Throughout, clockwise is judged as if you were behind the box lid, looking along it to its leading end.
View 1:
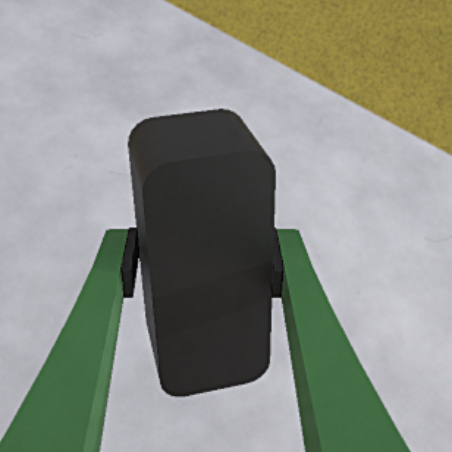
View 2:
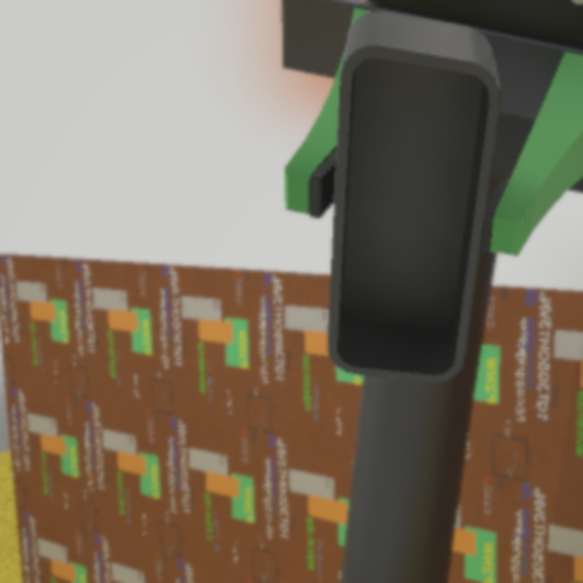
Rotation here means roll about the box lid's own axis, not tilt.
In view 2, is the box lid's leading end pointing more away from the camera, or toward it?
Toward
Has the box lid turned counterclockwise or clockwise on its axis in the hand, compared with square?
Counterclockwise
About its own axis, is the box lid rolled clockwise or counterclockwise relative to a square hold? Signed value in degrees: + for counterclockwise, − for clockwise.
2
